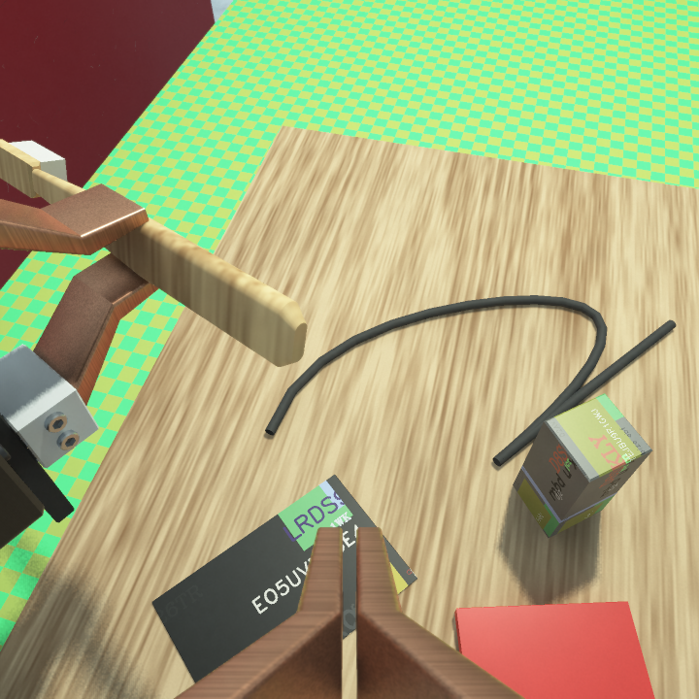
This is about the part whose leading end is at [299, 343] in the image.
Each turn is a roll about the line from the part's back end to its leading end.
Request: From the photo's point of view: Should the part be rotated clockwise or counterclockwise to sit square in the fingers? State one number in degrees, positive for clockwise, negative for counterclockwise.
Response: -19

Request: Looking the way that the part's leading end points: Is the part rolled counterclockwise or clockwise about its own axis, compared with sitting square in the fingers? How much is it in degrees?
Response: Counterclockwise, 19 degrees
